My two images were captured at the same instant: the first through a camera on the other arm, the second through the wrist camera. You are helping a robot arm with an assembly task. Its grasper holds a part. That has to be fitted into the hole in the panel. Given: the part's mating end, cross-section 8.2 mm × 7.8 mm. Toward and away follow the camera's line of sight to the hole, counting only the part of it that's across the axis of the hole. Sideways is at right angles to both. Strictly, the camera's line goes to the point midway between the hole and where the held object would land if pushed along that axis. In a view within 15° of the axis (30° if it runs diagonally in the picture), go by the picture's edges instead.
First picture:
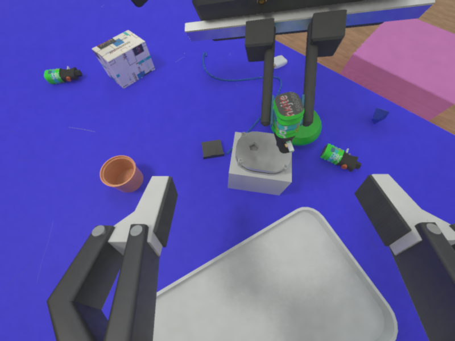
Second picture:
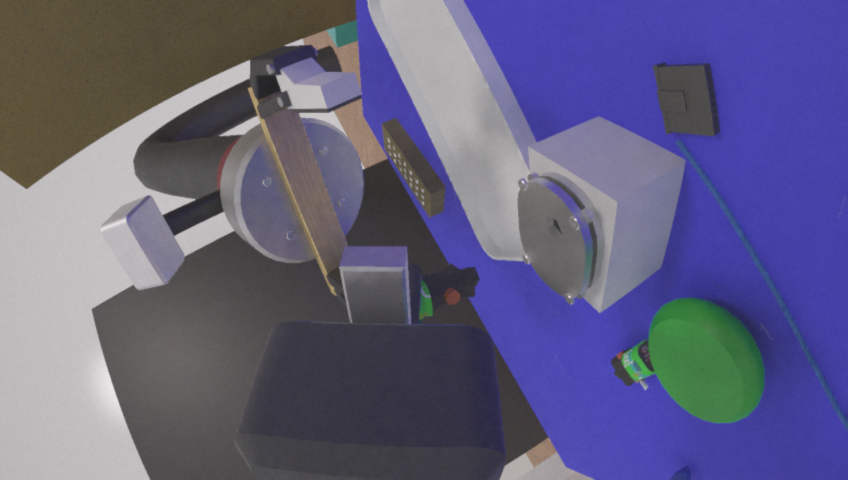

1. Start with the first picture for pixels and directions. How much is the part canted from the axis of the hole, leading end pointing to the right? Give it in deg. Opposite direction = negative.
11

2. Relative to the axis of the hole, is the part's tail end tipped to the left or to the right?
left
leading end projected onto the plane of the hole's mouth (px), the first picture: [272, 162]
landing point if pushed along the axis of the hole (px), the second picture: [531, 243]
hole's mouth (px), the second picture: [553, 228]

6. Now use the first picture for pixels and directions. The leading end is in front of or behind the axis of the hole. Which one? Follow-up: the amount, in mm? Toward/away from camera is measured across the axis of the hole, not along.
in front, 8 mm
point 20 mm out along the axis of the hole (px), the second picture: [508, 252]

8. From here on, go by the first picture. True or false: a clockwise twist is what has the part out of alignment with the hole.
False

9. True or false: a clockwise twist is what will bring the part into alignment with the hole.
True
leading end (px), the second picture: [474, 275]
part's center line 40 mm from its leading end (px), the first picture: [288, 105]
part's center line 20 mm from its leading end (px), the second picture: [427, 291]
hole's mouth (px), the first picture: [254, 146]
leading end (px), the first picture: [282, 145]

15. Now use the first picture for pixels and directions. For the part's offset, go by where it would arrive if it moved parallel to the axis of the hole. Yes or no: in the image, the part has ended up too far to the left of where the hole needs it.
No

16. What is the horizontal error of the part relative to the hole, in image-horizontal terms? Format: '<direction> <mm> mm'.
right 20 mm
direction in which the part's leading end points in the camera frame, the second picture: [0.90, -0.27, 0.35]
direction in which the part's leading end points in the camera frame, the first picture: [0.18, 0.42, 0.89]

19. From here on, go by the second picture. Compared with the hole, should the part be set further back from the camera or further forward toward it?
Further forward

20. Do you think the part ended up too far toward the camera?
No

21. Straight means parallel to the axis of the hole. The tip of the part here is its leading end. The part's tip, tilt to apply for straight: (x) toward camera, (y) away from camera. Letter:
x

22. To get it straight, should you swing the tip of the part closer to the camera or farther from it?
closer
